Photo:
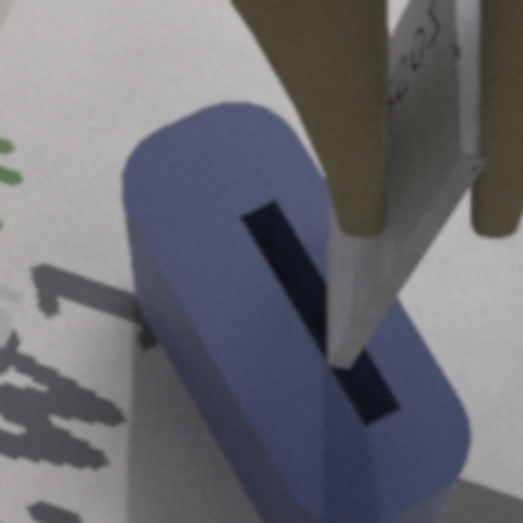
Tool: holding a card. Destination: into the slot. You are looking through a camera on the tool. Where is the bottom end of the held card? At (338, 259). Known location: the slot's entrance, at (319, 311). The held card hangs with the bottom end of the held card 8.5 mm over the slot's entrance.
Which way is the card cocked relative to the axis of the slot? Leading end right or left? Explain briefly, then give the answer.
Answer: Leading end at (338, 259)
30 mm back along its center line: (460, 49)
If it were straight, that would be at (364, 80)
The difference has a component of 91.4 px right
At about 12.78 px/mm, that's 91.4 / 12.78 = 7.2 mm
Its upper end leans asin(7.2 / 30) = 14° that way, so its leading end points left
Answer: left

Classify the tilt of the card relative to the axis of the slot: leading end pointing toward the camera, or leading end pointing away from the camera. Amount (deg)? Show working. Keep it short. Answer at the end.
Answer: Leading end at (338, 259)
30 mm back along its center line: (460, 49)
If it were straight, that would be at (364, 80)
The difference has a component of 54.4 px away from the camera
At about 11.26 px/mm, that's 54.4 / 11.26 = 4.8 mm
Its upper end leans asin(4.8 / 30) = 9° that way, so its leading end points toward the camera
Answer: toward, 9 degrees

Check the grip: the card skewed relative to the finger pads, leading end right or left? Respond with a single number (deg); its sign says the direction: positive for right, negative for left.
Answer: -21

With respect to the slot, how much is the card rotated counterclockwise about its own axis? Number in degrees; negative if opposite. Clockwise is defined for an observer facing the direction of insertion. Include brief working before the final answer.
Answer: Across its leading end, its midline runs from (327, 257) to (348, 261)
Matched to the slot, that would run from (329, 262) to (347, 256)
So it's rolled about 31° clockwise
Answer: -31

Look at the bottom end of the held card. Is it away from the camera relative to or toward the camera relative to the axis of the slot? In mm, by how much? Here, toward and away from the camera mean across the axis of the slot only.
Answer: away, 1.6 mm

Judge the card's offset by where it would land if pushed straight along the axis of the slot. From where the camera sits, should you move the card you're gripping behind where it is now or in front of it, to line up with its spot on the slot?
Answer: In front

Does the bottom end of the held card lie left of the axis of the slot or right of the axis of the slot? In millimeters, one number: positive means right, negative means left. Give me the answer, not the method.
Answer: +1.1
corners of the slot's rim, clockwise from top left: (239, 216), (275, 199), (402, 408), (365, 427)
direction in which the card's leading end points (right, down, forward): [-0.30, 0.35, 0.89]
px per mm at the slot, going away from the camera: 9.1
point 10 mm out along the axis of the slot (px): (325, 266)
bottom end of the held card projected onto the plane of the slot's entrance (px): (332, 298)
